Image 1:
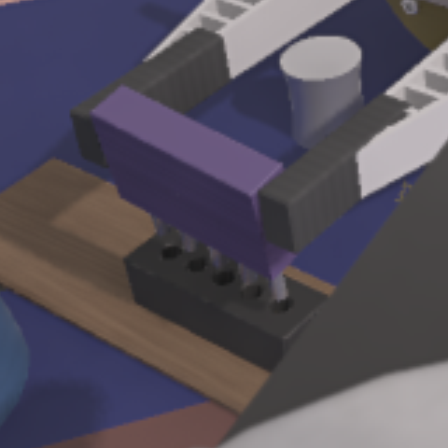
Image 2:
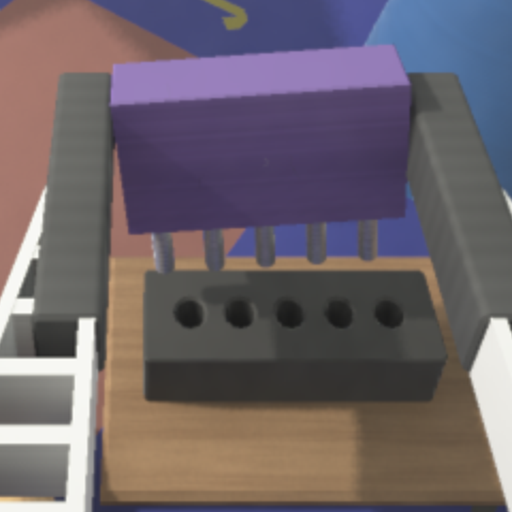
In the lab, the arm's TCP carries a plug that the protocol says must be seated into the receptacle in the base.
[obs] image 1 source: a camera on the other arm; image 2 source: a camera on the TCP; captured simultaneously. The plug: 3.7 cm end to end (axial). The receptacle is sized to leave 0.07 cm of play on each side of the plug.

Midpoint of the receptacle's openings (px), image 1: [224, 276]
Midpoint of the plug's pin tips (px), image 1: [220, 261]
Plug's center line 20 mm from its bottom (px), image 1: [201, 196]
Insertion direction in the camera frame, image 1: [0.06, 0.82, 0.57]
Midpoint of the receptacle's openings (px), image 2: [289, 312]
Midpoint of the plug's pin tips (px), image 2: [265, 259]
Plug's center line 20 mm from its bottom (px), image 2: [260, 163]
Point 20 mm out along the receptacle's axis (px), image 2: [301, 237]
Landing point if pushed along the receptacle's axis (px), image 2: [261, 291]
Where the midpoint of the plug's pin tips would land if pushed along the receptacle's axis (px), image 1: [226, 293]
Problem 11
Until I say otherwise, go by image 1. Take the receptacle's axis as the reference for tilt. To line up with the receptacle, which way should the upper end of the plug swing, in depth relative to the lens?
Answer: Away from the lens
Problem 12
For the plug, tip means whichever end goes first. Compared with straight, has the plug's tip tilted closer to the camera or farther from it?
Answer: Farther from the camera.
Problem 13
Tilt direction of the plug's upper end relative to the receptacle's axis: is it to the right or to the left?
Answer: Left
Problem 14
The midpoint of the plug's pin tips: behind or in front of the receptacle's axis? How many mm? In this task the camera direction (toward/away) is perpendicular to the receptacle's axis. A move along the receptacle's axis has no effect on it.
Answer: 6 mm in front
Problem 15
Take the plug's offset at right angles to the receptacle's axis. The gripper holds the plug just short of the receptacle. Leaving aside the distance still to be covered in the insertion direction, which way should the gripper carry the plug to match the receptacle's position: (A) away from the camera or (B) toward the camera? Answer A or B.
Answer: A
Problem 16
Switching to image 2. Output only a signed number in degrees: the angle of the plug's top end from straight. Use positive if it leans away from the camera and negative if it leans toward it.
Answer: 7
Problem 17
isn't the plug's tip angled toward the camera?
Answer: yes
